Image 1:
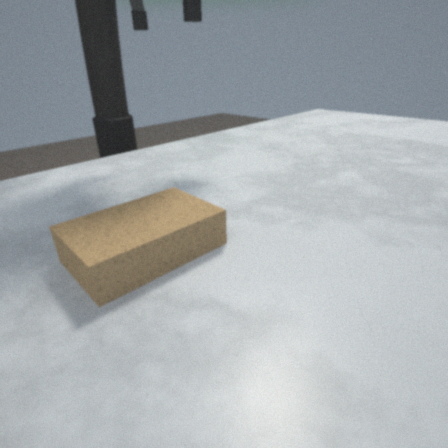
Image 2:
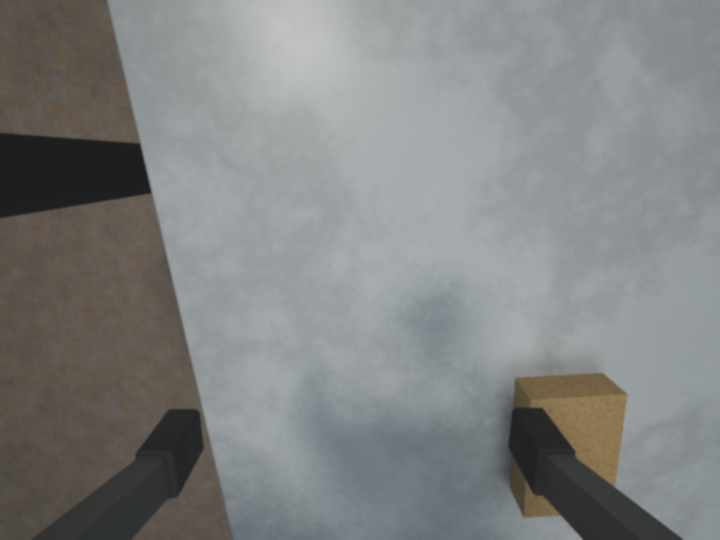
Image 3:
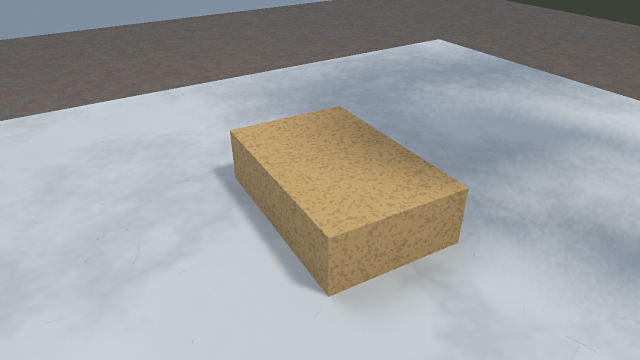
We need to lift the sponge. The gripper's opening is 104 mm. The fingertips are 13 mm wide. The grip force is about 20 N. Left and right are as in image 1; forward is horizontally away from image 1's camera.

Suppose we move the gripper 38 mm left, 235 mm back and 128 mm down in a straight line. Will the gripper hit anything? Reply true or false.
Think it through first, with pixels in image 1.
Path of the gripper's tip: (164, 26) to (69, 222)
Height above the table: 167 mm to 39 mm
Nothing is in the way.
Answer: false
